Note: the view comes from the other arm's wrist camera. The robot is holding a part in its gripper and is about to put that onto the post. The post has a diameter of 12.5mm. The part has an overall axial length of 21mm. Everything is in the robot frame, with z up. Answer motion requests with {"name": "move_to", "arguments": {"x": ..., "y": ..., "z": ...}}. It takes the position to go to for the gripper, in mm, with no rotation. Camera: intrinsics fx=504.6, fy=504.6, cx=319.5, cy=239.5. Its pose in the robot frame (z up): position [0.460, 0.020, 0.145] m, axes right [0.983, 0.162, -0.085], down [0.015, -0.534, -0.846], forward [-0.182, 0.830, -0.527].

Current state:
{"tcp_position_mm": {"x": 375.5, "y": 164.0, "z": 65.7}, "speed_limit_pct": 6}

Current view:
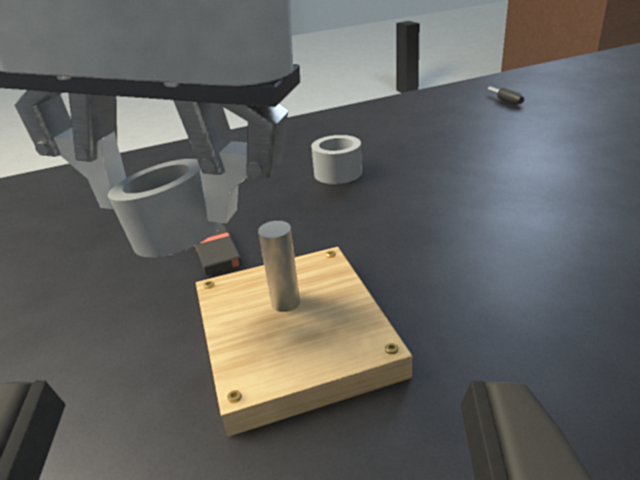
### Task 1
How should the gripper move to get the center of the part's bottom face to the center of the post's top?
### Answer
{"name": "move_to", "arguments": {"x": 404.9, "y": 182.1, "z": 56.8}}
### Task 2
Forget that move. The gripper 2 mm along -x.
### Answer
{"name": "move_to", "arguments": {"x": 373.5, "y": 164.0, "z": 65.7}}
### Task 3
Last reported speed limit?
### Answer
6%
